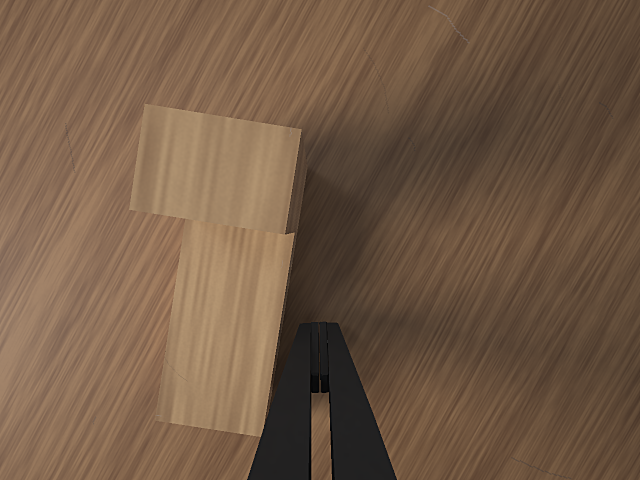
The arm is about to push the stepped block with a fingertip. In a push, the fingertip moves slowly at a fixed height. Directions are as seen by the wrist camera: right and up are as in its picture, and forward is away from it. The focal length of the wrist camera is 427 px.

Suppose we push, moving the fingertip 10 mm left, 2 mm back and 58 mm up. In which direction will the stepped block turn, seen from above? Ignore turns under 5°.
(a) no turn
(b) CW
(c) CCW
c

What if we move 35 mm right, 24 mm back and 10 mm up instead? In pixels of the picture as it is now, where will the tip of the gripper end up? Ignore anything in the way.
(455, 311)

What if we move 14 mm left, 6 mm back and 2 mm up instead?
(271, 326)

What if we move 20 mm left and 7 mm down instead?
(256, 351)

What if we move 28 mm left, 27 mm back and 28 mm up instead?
(206, 242)
